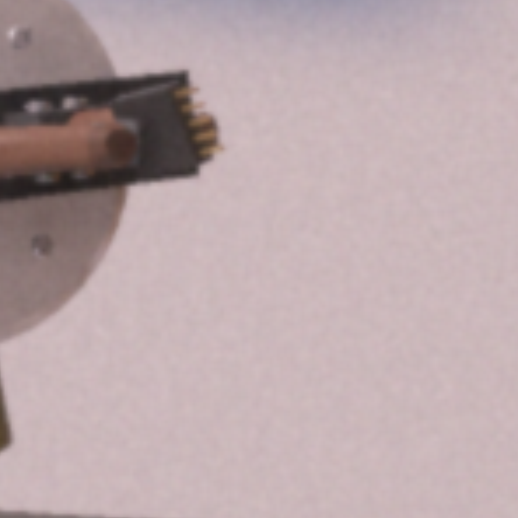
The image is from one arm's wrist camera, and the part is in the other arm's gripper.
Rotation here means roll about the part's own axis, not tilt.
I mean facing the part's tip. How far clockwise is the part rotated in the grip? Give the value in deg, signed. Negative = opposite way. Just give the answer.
-18
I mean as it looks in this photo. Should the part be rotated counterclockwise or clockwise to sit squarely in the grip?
clockwise
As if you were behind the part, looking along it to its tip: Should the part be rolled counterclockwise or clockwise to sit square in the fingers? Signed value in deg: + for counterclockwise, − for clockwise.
18
